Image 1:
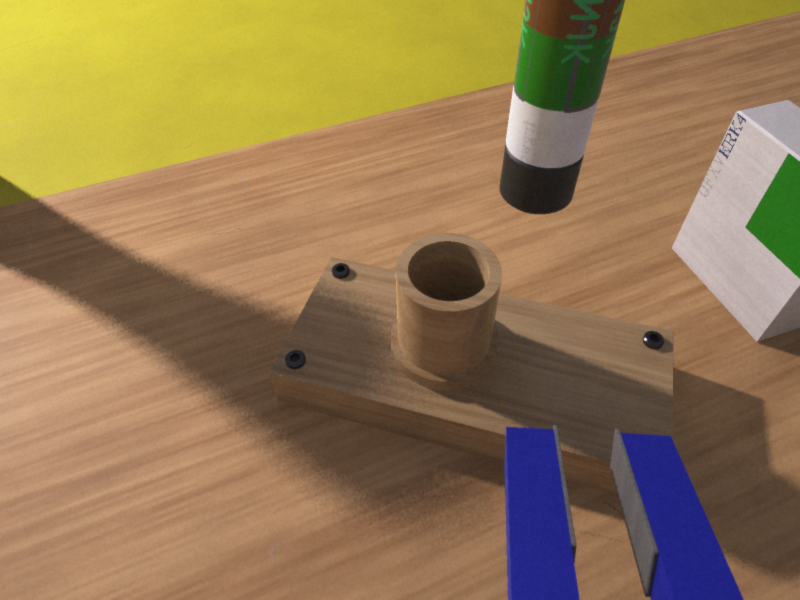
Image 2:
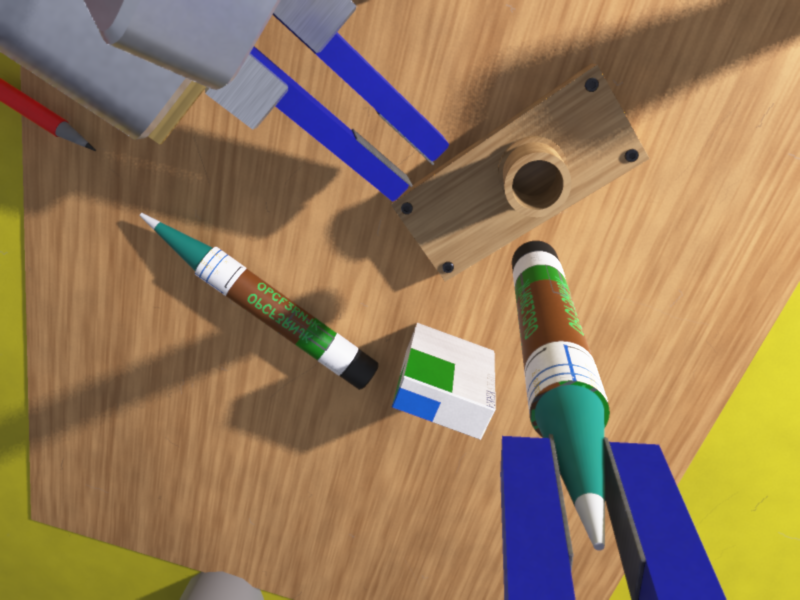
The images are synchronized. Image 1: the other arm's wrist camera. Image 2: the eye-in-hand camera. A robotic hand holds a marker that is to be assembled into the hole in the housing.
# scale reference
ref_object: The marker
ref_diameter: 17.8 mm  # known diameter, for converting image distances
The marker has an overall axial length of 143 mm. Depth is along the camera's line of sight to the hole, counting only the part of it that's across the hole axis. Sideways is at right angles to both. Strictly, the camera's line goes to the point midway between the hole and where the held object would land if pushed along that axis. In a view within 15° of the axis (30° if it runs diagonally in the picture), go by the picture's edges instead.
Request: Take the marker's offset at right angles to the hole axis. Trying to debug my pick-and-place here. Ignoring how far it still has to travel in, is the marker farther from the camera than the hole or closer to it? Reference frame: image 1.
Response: Farther
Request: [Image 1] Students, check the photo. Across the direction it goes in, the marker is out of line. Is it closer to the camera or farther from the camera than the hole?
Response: Farther
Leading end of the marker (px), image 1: (535, 193)
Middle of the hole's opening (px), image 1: (448, 269)
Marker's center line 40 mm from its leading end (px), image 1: (568, 31)
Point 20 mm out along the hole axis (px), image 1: (452, 205)
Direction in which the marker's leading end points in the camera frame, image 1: [0.01, 0.65, 0.76]
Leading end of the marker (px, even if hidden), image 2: (534, 261)
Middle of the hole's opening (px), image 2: (537, 185)
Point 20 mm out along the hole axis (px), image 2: (542, 197)
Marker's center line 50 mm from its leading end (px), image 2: (546, 314)
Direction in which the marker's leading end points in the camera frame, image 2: [0.13, -0.39, 0.91]
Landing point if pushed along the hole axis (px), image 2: (533, 254)
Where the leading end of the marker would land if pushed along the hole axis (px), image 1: (530, 218)
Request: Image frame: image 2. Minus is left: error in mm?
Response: -9 mm
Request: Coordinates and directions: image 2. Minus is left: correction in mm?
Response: 9 mm
